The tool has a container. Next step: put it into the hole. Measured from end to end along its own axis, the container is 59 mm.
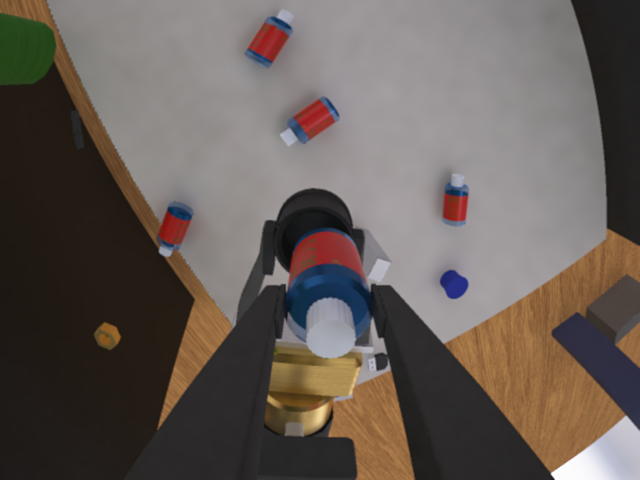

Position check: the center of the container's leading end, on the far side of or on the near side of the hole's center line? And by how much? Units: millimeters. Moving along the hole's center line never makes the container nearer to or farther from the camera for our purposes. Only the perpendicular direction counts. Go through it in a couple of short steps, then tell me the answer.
Leading end at (325, 257), hole at (314, 245)
Gap along the axis ≈ 10.3 mm
Pushed straight in, it lands at (324, 248)
Its miss has a component of 3.0 px to the far side
Scale that way ≈ 1.95 px/mm
Offset = 3.0 / 1.95 = 1.5 mm
Answer: 1.5 mm to the far side
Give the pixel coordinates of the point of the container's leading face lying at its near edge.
(324, 230)
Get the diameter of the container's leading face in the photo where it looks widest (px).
56
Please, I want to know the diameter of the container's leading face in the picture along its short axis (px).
51
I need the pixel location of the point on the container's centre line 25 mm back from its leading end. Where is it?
(327, 284)
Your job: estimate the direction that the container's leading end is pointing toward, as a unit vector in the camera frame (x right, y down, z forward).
[0.00, -0.36, 0.93]
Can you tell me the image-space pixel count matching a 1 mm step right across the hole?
2.1
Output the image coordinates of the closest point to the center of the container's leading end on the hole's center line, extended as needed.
(314, 254)
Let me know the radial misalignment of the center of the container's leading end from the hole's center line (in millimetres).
5.3
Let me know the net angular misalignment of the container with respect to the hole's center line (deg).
0
